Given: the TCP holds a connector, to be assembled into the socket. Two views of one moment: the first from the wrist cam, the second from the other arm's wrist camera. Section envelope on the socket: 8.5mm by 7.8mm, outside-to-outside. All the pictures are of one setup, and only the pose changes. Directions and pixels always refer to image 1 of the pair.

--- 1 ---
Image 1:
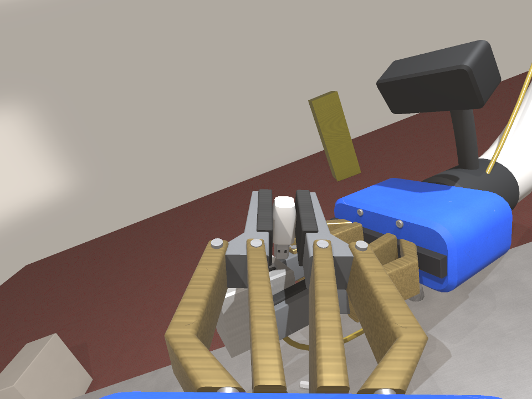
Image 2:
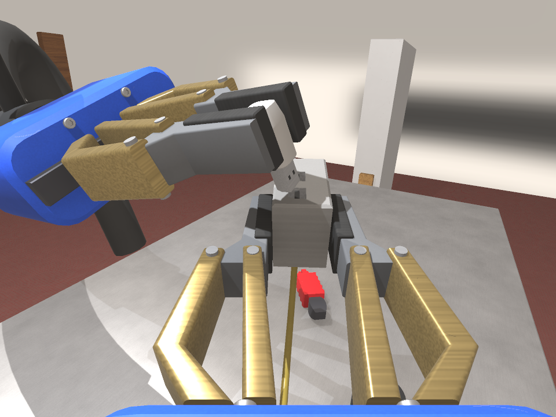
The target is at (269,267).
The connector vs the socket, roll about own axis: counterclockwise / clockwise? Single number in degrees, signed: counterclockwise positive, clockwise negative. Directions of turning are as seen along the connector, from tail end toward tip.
-27

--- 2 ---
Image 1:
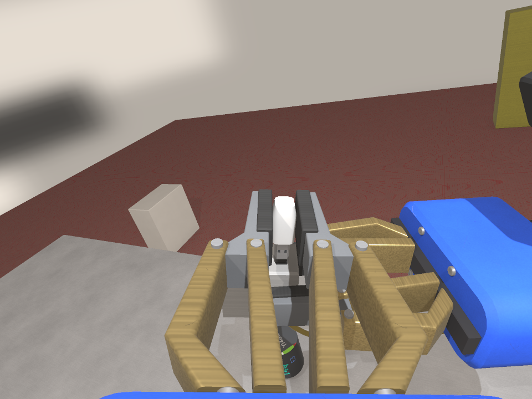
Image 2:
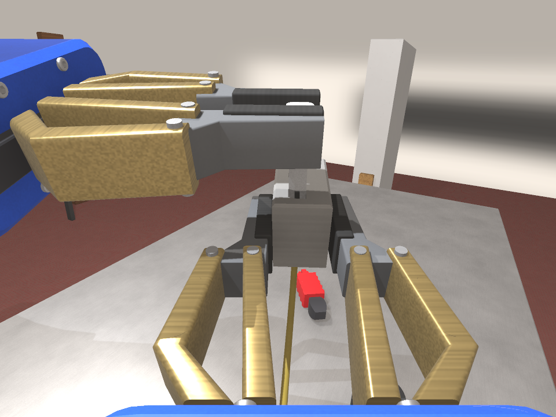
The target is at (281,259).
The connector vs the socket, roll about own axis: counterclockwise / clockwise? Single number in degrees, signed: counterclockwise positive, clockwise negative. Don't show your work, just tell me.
0

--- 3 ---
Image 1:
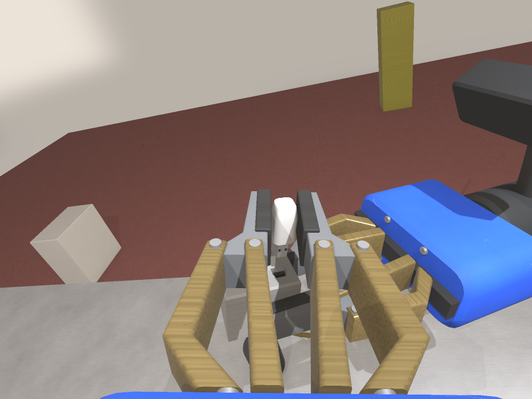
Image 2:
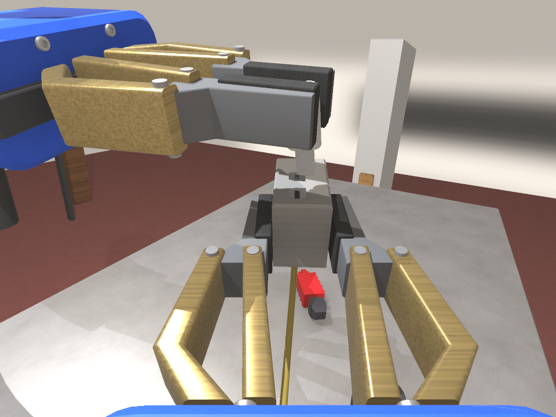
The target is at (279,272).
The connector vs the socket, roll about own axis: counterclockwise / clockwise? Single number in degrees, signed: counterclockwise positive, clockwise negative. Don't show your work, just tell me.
-1

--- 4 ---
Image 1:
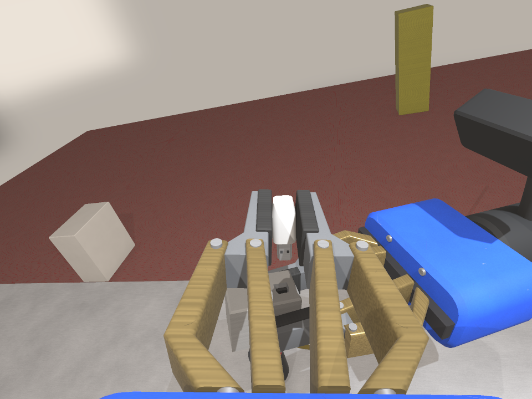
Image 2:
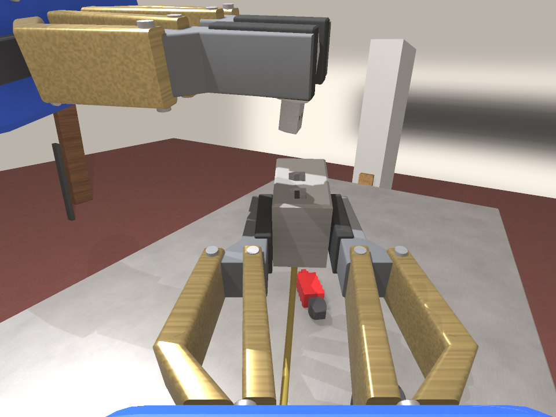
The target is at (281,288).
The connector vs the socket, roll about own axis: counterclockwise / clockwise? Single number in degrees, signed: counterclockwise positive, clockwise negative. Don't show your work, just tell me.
-14

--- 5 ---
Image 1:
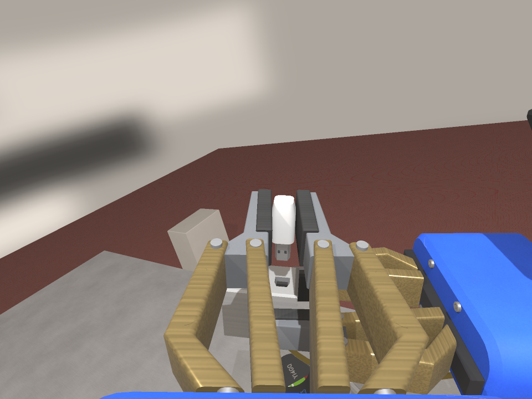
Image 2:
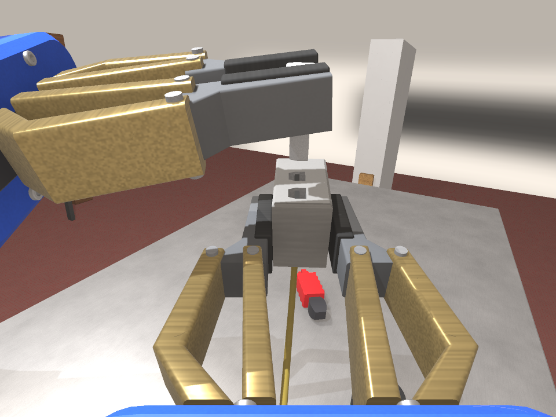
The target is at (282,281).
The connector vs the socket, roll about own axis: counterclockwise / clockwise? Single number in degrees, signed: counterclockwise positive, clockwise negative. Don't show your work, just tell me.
0
